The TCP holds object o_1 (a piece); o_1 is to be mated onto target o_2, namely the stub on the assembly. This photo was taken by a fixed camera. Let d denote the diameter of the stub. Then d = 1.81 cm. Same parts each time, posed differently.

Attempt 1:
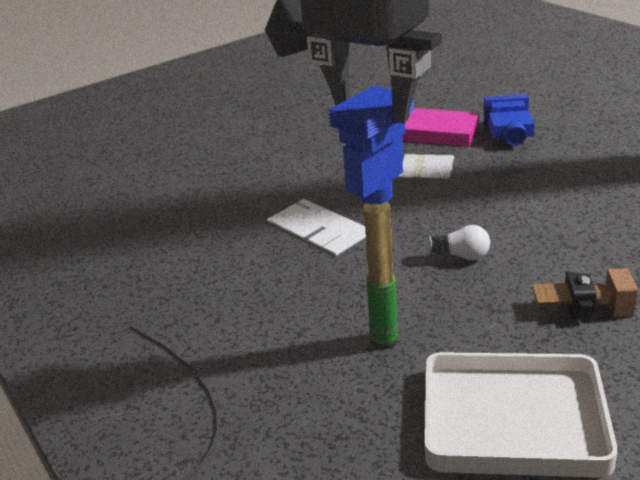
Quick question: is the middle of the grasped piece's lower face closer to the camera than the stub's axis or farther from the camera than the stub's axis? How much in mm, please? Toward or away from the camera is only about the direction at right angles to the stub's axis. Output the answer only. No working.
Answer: 0.3 mm closer

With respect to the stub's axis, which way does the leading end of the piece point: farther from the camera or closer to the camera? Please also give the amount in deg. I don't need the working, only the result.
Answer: 0°

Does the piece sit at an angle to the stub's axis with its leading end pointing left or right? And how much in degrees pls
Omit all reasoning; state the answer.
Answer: 0°

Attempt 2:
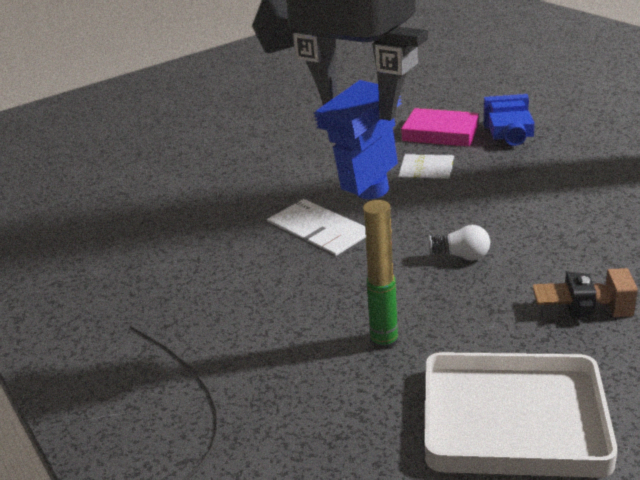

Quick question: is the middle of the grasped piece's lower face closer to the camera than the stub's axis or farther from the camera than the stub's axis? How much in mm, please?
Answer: 1.7 mm farther

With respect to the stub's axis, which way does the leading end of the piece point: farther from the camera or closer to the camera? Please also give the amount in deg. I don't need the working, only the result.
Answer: 4° farther

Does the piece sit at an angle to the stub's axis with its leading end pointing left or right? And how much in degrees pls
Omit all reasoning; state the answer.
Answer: 6° right

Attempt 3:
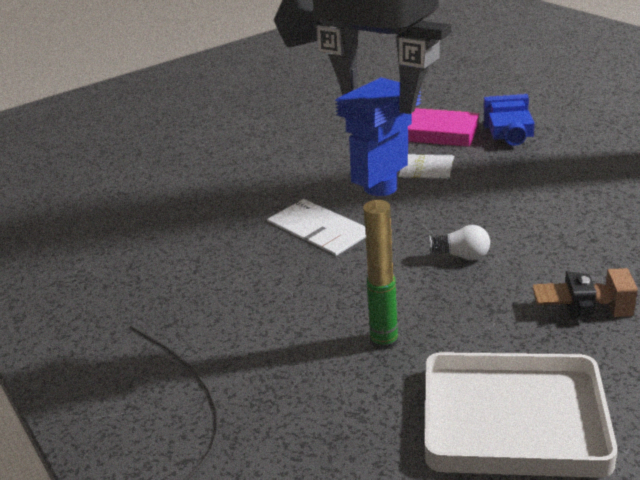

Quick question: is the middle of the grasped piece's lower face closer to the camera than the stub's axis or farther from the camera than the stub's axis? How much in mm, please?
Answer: 4.7 mm farther

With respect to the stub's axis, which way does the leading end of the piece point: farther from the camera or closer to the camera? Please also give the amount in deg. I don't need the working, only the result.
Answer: 1° closer

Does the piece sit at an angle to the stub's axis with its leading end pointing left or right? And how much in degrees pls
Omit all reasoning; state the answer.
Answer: 2° left
